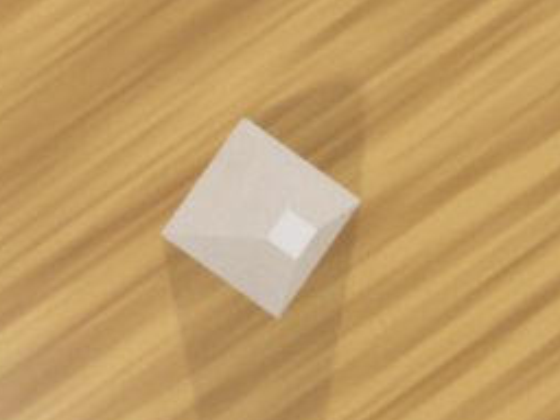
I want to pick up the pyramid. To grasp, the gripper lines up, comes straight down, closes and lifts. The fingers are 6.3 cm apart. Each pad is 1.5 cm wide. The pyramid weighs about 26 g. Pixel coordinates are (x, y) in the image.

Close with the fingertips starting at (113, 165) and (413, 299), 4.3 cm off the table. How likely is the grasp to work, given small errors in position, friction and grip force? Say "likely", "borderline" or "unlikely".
likely
